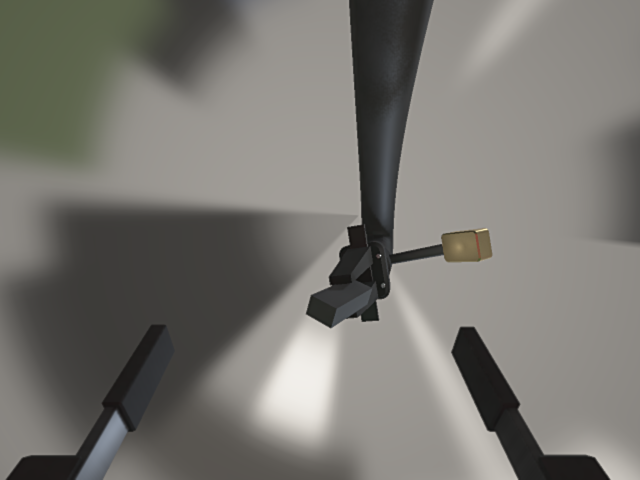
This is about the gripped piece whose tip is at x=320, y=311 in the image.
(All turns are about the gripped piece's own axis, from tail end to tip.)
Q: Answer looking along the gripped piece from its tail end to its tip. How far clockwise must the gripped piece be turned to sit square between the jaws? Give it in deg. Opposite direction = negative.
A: 27
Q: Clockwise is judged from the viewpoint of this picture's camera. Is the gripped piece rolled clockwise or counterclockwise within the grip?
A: clockwise
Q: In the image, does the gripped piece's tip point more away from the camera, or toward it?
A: toward
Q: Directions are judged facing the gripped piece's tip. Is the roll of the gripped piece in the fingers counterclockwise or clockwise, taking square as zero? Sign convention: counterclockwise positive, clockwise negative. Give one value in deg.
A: -27
